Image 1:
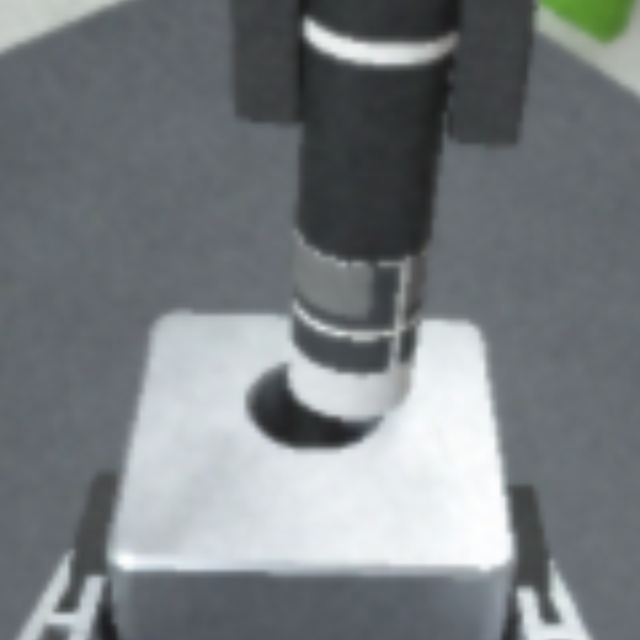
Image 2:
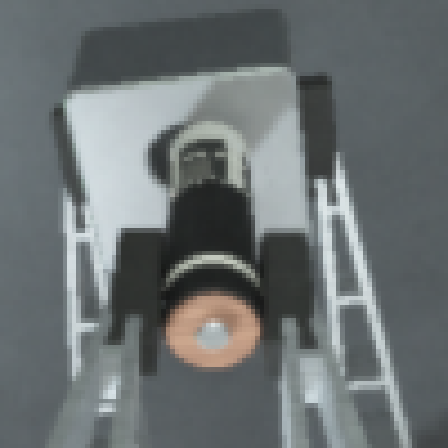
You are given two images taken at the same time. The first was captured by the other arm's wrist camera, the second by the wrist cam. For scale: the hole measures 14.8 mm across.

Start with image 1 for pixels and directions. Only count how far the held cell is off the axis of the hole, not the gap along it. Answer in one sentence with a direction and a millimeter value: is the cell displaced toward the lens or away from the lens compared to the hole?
It is displaced 1.9 mm away from the lens.

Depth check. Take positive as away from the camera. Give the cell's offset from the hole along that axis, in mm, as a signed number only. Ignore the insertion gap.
+1.9

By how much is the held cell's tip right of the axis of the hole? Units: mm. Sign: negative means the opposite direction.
3.9

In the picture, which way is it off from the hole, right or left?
right

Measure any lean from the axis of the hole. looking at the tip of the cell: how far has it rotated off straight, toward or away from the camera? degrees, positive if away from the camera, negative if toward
-3°

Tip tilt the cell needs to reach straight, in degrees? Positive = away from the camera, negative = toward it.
+3°

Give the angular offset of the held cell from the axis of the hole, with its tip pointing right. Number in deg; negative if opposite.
-1
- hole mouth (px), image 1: (315, 402)
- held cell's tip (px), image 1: (350, 381)
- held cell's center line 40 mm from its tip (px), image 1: (379, 52)
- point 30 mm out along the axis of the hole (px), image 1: (322, 177)
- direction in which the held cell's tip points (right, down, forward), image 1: [-0.06, 0.80, 0.59]
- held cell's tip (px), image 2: (209, 155)
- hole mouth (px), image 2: (189, 161)
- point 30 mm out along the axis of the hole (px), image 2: (184, 262)
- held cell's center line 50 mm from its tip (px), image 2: (213, 332)
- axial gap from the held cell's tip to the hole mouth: 1.8 mm
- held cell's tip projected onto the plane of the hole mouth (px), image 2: (209, 150)
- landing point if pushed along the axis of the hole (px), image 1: (349, 393)
